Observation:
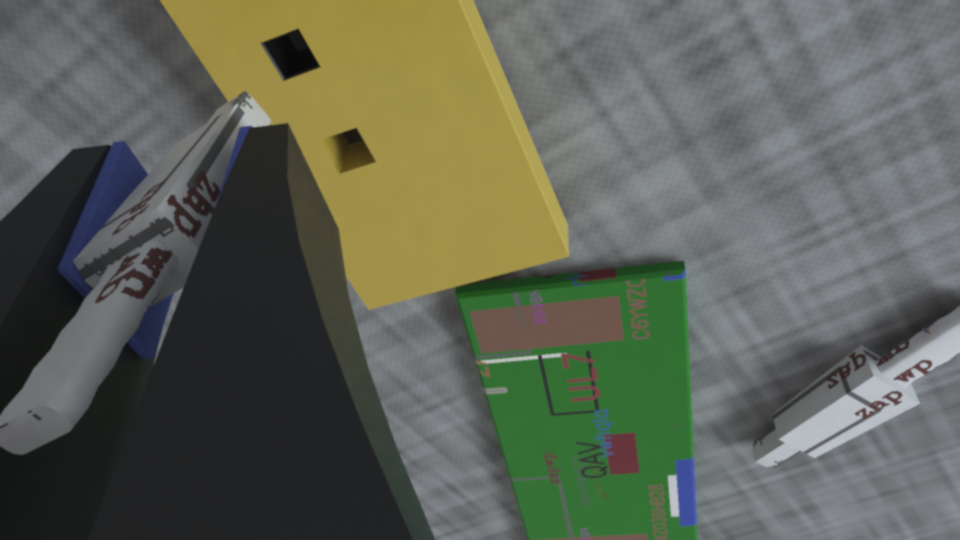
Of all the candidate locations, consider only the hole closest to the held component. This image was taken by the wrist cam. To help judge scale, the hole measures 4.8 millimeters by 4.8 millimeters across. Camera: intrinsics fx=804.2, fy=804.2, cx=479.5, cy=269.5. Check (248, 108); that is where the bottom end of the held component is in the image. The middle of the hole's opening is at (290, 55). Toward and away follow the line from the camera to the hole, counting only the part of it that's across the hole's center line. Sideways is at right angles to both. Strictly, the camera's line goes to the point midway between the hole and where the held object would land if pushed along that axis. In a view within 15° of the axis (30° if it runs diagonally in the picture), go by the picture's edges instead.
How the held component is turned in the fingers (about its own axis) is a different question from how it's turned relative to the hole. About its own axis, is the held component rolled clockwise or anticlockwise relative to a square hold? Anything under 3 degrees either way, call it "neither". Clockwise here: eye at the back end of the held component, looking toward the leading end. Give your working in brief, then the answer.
Across its leading end, its midline runs from (240, 99) to (256, 117)
Square in the fingers, that would run from (244, 97) to (252, 119)
So it's rolled about 24° anticlockwise
Answer: Anticlockwise
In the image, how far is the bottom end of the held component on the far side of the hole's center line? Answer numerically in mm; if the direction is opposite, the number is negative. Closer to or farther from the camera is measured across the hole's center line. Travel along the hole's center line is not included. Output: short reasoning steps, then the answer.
Leading end at (248, 108), hole at (290, 55)
Gap along the axis ≈ 9.5 mm
Pushed straight in, it lands at (270, 69)
Its miss has a component of 22.2 px further from the camera
Scale that way ≈ 7.13 px/mm
Offset = 22.2 / 7.13 = 3.1 mm
Answer: 3.1
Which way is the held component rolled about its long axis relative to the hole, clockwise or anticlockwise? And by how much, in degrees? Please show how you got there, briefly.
Across its leading end, its midline runs from (240, 99) to (256, 117)
Matched to the hole, that would run from (242, 98) to (254, 118)
So it's rolled about 11° anticlockwise
Answer: 11 degrees anticlockwise
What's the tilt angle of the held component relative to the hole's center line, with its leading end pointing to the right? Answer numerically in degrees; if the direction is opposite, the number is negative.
3
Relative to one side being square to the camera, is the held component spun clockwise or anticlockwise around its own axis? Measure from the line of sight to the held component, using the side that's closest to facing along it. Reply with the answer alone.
Clockwise
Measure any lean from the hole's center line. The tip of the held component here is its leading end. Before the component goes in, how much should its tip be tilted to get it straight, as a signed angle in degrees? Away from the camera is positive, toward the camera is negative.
-2°
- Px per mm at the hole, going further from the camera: 7.2
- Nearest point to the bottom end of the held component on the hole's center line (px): (270, 94)
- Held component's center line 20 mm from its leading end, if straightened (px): (190, 216)
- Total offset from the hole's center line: 3.4 mm
